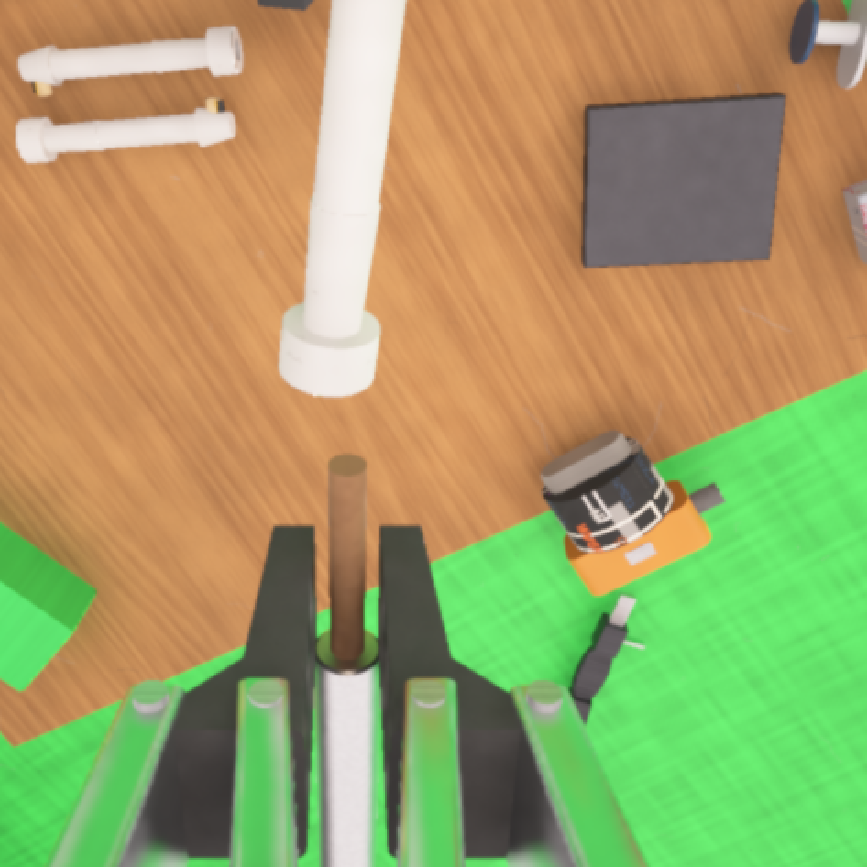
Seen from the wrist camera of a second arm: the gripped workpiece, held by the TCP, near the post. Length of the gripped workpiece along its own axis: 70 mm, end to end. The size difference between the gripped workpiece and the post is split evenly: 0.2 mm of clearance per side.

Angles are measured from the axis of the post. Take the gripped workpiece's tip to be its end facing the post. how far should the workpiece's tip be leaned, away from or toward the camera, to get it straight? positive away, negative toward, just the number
-2.1°
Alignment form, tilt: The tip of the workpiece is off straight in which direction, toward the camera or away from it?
The tip is off straight by 2.1° away from the camera.
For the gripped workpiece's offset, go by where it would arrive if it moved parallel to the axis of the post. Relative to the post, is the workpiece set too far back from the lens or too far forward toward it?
Too far back from the lens, 2 mm.
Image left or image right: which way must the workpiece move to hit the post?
Image right
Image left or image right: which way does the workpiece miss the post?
Image left
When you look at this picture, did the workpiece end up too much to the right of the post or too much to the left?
left
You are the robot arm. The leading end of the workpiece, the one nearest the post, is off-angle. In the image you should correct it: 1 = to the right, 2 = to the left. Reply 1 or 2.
1
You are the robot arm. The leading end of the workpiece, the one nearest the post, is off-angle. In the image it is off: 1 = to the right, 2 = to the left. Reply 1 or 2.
2
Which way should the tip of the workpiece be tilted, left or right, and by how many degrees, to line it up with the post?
Right, 6.3 degrees
